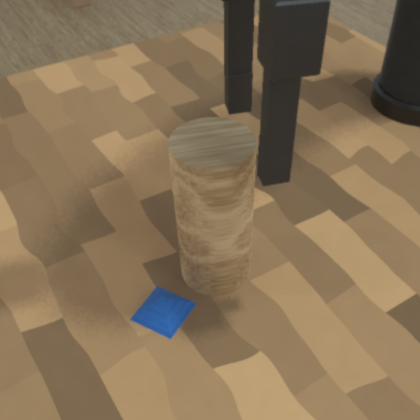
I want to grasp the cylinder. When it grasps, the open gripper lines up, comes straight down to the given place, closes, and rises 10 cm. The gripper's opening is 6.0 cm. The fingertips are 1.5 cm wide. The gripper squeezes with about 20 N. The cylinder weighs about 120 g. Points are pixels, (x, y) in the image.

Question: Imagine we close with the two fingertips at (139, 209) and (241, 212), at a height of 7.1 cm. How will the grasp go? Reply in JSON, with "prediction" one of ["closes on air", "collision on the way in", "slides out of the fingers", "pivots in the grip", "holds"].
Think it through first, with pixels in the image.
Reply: Way in: a finger hits the cylinder at (245, 160).
Answer: {"prediction": "collision on the way in"}
